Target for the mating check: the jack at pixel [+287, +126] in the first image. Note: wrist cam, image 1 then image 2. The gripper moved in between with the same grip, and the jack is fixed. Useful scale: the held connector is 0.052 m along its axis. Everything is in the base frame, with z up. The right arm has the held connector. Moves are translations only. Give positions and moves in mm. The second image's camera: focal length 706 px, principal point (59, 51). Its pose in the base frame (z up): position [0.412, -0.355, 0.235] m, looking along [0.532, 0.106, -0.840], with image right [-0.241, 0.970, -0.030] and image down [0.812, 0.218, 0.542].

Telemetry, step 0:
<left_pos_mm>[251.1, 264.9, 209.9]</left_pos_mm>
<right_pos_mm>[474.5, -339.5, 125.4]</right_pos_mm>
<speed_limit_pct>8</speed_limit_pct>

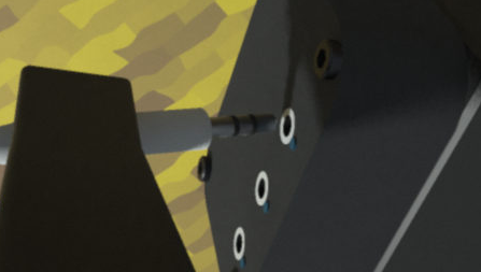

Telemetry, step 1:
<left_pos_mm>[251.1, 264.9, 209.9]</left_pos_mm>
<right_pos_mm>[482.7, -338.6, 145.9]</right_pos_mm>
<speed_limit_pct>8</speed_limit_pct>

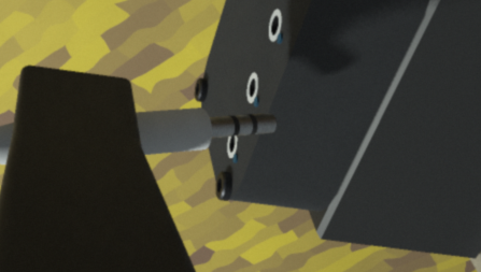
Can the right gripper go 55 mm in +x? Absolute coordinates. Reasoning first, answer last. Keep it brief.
Now at [482.7, -338.6, 145.9]
Move by [55.0, 0.0, 0.0]
x: 482.7 + 55.0 = 537.7
y: -338.6 + 0.0 = -338.6
z: 145.9 + 0.0 = 145.9
So: [537.7, -338.6, 145.9]
